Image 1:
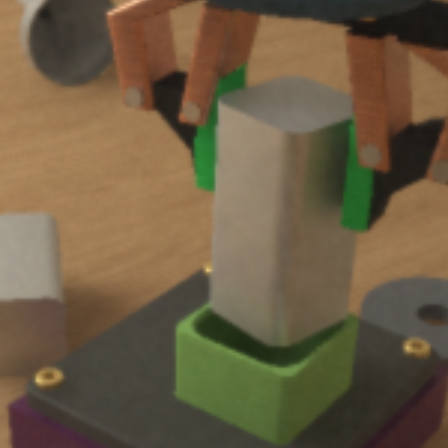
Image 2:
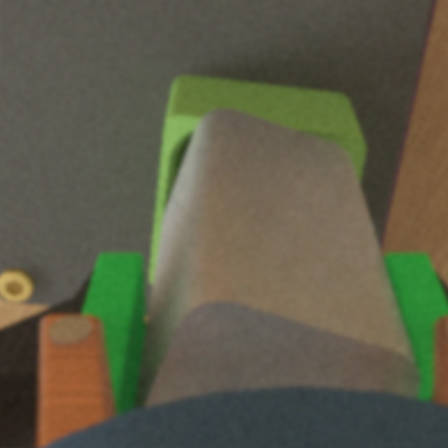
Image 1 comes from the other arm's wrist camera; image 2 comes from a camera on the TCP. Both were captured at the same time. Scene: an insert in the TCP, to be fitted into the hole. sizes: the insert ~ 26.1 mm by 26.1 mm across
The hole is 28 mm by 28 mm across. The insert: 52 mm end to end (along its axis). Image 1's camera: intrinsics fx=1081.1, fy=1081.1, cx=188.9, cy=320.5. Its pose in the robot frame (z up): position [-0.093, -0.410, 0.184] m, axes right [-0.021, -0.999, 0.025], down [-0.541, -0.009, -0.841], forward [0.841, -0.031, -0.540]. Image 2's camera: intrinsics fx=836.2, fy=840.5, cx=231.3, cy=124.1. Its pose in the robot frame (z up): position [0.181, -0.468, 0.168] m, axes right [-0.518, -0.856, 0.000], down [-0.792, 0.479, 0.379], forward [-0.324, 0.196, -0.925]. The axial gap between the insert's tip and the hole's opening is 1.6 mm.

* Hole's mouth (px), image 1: (268, 322)
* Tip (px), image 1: (278, 308)
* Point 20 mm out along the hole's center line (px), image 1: (274, 248)
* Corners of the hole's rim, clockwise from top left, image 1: (186, 327), (253, 280), (349, 318), (286, 370)
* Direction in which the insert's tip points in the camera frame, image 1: [-0.02, 0.84, 0.54]
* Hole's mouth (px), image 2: (254, 216)
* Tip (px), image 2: (256, 196)
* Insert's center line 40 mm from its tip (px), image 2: (265, 353)
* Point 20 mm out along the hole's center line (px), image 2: (257, 283)
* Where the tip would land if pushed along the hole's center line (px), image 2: (256, 192)
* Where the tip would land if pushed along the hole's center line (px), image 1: (277, 314)
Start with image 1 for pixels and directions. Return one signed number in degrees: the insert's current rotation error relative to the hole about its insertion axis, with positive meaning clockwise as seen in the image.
12
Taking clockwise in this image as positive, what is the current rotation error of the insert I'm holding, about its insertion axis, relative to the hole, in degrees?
+12°
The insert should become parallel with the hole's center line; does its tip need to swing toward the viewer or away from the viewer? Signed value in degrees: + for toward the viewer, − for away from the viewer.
0
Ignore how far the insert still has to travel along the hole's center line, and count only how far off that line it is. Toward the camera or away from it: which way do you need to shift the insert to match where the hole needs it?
Toward
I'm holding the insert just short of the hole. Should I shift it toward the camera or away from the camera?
I should shift it toward the camera.
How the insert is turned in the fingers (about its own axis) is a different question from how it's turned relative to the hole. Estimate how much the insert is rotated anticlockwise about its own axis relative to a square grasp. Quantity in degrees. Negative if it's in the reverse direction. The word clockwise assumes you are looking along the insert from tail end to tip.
-20
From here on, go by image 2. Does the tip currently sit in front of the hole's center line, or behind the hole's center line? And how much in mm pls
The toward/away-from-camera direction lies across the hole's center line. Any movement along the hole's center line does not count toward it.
In front, 4.4 mm
